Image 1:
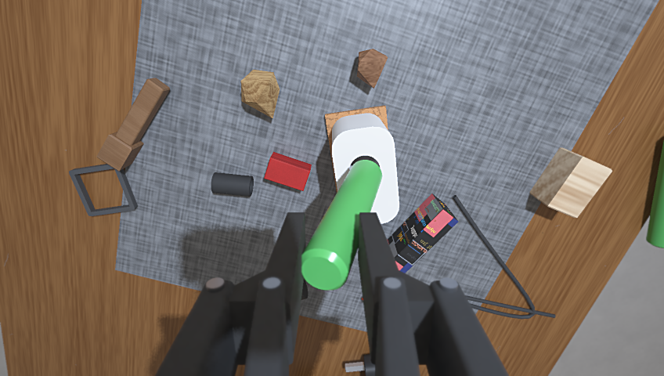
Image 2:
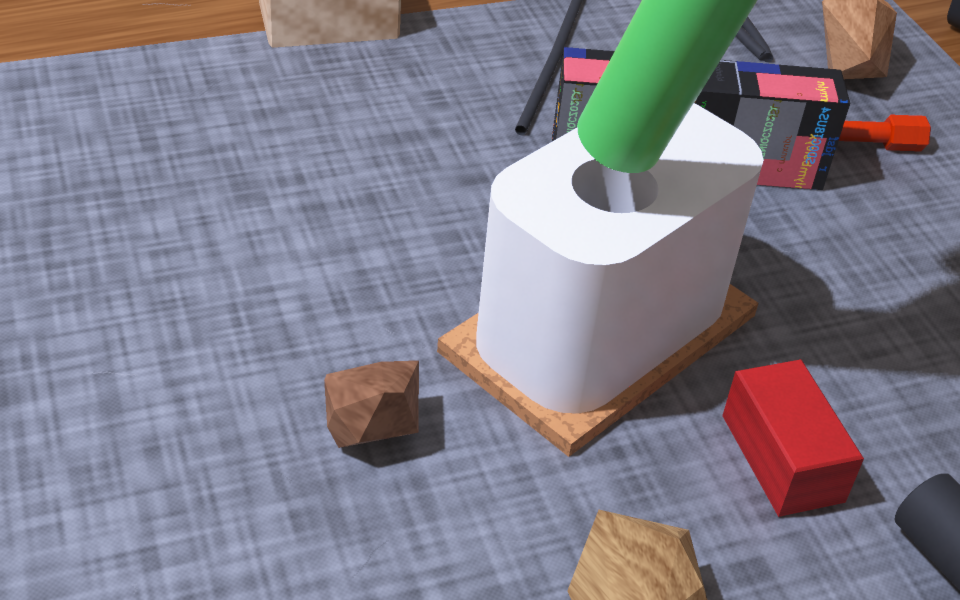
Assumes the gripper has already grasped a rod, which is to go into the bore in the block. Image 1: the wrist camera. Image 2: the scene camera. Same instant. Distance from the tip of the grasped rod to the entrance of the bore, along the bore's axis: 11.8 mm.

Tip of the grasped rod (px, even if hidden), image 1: (366, 173)
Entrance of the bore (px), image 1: (364, 170)
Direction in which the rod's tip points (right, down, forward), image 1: [0.27, -0.44, 0.86]
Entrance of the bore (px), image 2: (614, 184)
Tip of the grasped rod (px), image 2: (615, 144)
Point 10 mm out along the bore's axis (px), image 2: (621, 148)
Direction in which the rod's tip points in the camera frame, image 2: [-0.30, 0.57, 0.77]
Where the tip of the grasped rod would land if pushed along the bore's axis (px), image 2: (607, 187)
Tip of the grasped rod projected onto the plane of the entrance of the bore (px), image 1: (364, 167)
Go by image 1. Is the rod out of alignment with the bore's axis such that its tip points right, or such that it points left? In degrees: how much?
Right, 16°
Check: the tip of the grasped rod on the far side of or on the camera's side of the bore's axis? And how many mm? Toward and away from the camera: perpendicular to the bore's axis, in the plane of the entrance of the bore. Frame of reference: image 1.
Camera's side, 2.0 mm
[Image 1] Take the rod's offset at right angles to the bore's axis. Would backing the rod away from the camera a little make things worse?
No
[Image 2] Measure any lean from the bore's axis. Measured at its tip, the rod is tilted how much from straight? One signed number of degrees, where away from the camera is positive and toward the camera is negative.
+7°
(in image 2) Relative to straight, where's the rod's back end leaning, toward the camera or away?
It's leaning toward the camera.
